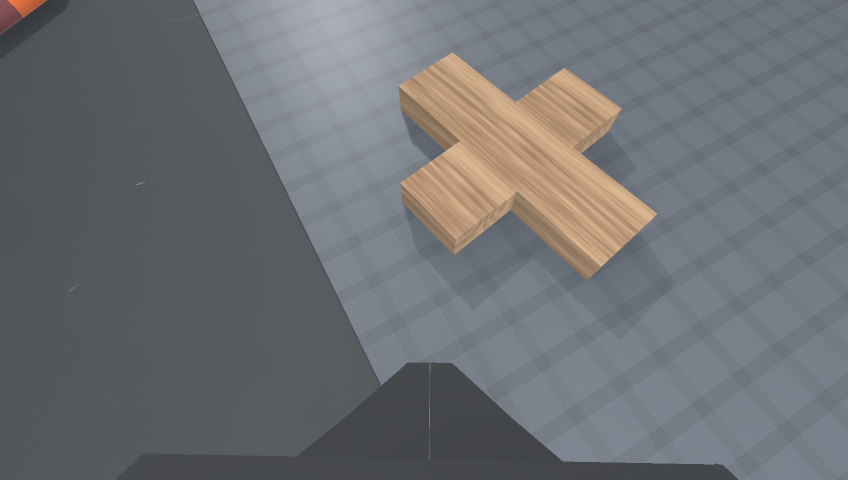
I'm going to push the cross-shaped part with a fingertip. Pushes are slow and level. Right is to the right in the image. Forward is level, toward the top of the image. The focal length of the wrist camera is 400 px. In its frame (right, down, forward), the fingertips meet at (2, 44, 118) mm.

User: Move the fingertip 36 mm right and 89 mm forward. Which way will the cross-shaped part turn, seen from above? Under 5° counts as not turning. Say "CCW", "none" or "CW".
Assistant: none
